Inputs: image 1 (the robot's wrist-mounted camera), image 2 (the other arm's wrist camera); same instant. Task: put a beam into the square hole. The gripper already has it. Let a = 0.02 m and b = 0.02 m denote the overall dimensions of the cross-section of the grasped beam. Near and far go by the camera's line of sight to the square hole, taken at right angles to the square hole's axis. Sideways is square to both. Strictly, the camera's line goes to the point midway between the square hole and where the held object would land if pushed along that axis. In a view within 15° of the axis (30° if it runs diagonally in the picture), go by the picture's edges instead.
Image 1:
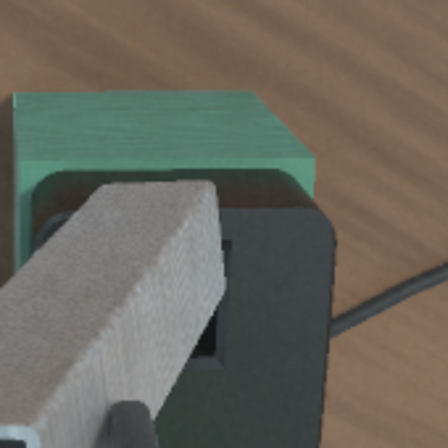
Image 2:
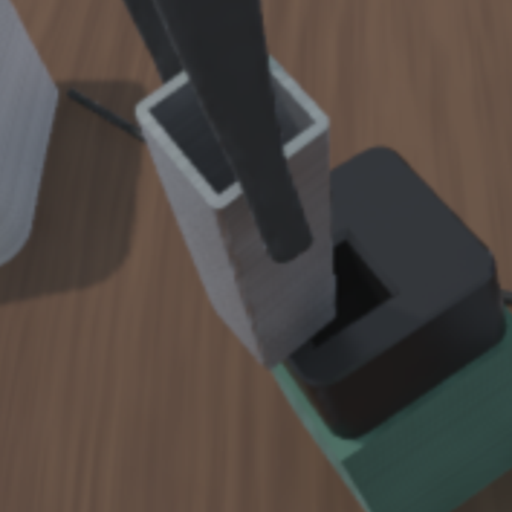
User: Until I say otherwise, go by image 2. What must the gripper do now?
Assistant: Swing the beam's rear end 5 degrees left and 20 degrees away from the camera, pivoting on its tip. Twist it 8 degrees clockwise, as seen from its rear end. Move the beam 13 mm right and 3 mm away from the camera. Then slide it straight in.
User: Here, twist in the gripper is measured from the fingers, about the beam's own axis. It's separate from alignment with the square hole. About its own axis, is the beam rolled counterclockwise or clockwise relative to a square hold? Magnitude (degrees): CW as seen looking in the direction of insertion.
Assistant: counterclockwise, 8 degrees
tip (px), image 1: [161, 239]
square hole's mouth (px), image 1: [159, 306]
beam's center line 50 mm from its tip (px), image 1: [70, 363]
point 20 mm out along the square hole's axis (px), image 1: [175, 351]
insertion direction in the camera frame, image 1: [0.00, -0.25, 0.97]
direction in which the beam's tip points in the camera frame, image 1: [0.35, -0.27, 0.90]
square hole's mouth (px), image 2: [329, 286]
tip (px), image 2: [273, 309]
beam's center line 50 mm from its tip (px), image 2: [253, 222]
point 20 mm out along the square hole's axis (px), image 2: [306, 232]
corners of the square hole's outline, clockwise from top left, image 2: [269, 281], [344, 234], [391, 291], [313, 342]
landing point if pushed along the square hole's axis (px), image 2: [279, 321]
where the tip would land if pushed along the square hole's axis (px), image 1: [158, 231]
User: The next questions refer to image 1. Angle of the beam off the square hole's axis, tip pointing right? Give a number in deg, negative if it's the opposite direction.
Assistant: +20
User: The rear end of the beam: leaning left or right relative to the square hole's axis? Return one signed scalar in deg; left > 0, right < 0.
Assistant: +20
